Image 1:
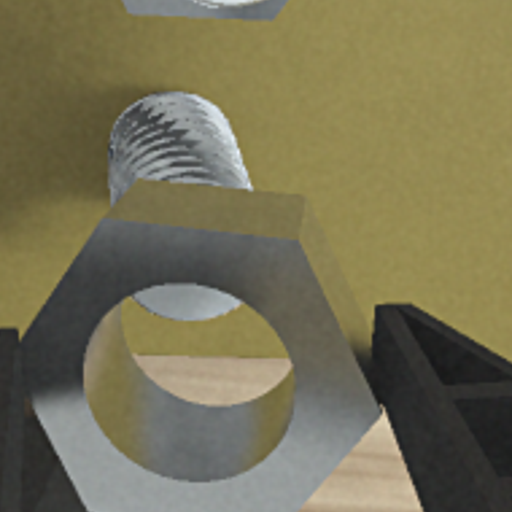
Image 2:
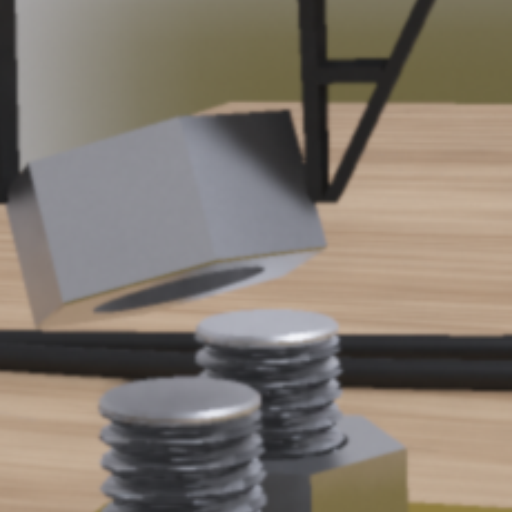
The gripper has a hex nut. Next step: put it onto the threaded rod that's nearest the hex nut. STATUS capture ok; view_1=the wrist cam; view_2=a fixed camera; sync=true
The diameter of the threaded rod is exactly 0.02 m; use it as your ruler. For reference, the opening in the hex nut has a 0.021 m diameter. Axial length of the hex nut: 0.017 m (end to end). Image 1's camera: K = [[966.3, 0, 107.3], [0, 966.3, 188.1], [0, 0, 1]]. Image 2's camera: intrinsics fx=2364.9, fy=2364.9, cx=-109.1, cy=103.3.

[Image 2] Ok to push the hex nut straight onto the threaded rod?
Not yet. Tilt the hex nut's tail end 12 deg to the right and 17 deg nearer to the camera, pivoting on its leading end. Then slide it straight on.
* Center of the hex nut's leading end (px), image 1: (210, 321)
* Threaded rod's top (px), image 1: (194, 261)
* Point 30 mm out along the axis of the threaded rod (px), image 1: (229, 426)
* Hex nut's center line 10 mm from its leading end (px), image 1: (197, 356)
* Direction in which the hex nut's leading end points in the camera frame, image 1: [0.24, -0.24, 0.94]
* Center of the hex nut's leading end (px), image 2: (178, 290)
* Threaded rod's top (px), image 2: (179, 394)
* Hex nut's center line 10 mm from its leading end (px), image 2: (157, 209)
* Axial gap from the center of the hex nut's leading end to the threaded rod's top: 12.7 mm
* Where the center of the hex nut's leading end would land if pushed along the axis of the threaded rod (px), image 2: (182, 394)
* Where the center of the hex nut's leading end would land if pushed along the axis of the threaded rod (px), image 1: (197, 261)
